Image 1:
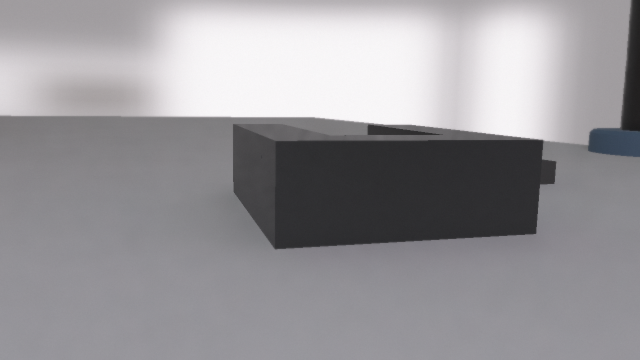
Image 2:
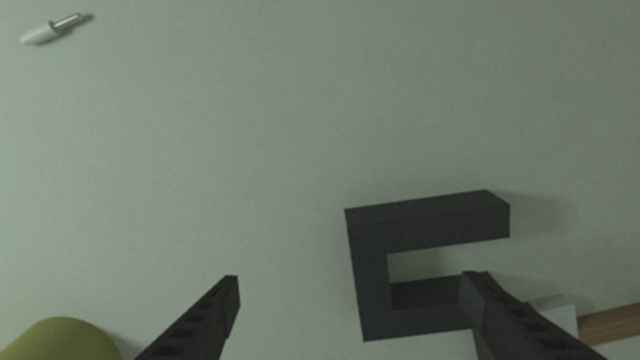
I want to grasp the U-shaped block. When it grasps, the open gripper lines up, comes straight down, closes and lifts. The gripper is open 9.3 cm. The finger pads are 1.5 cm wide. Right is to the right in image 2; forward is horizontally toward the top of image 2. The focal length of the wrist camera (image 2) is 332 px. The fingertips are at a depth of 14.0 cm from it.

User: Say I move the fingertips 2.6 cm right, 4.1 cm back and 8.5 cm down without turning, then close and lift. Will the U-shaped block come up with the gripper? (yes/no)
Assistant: yes
